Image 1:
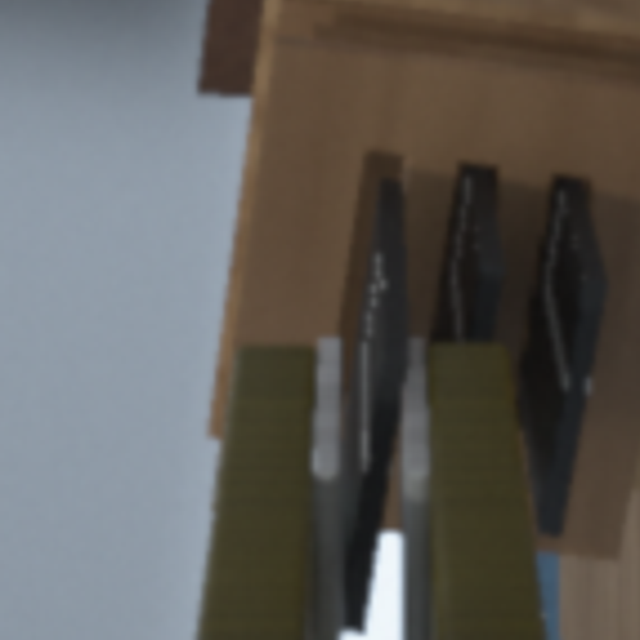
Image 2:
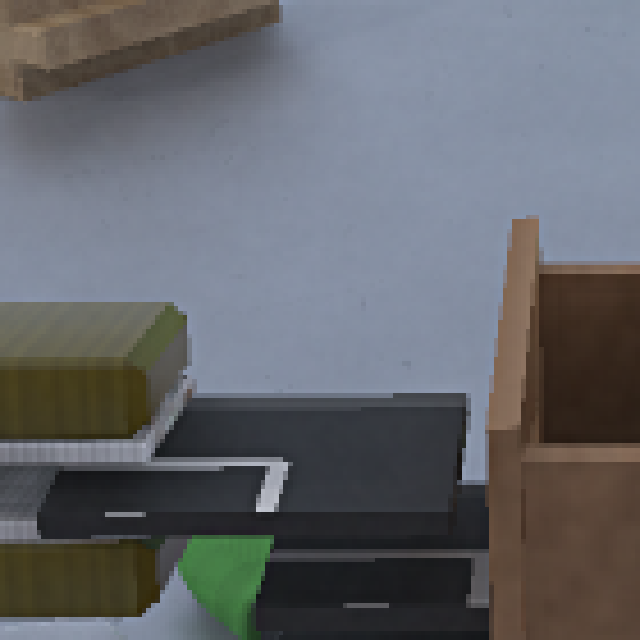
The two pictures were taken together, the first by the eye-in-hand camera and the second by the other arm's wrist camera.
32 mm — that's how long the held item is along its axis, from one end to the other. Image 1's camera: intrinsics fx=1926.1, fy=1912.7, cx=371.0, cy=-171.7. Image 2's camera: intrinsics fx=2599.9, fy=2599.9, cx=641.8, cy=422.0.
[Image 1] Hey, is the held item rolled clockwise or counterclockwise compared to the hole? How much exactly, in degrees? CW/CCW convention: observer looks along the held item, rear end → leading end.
0 degrees
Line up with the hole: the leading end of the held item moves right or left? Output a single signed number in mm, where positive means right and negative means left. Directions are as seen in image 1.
-0.4
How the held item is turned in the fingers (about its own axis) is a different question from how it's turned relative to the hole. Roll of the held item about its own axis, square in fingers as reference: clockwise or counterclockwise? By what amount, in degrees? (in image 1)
8 degrees clockwise
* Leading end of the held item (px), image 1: (373, 298)
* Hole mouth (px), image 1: (368, 280)
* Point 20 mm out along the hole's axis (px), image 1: (368, 391)
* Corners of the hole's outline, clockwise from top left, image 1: (369, 153), (406, 158), (367, 403), (332, 399)
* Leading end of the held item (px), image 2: (461, 461)
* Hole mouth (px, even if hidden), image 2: (503, 456)
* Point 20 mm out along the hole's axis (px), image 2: (256, 457)
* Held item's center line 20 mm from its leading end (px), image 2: (215, 462)
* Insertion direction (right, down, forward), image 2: [1.00, -0.01, 0.00]
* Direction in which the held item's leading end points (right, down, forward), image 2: [1.00, -0.01, 0.00]
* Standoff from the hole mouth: 3.4 mm
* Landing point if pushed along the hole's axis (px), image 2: (503, 460)
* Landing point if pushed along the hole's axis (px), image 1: (373, 281)
